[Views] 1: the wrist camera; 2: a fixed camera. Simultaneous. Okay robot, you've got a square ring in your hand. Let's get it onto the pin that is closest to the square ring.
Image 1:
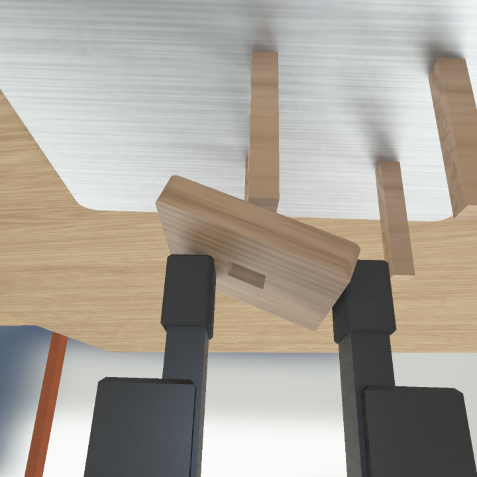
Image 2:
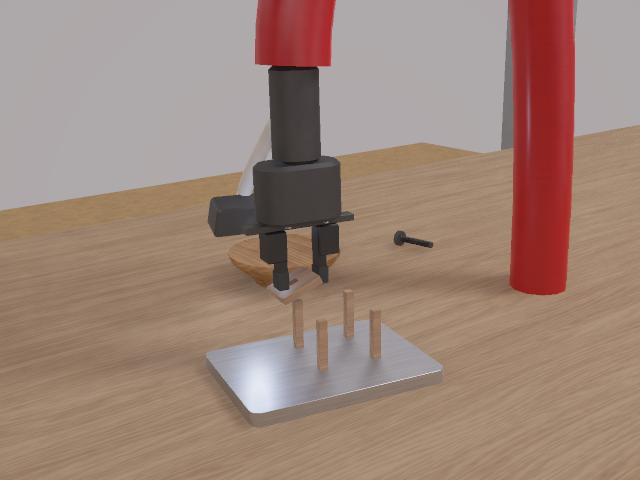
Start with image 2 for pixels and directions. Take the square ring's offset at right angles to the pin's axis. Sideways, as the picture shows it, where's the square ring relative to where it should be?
Too far left

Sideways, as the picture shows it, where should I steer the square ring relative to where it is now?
Further right

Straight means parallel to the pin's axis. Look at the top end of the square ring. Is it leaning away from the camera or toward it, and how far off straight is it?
Toward the camera, 6 degrees

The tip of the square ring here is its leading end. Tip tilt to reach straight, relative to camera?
6° toward the camera.

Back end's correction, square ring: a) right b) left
a

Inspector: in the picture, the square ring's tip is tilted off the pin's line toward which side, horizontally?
Right

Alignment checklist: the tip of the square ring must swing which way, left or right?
left
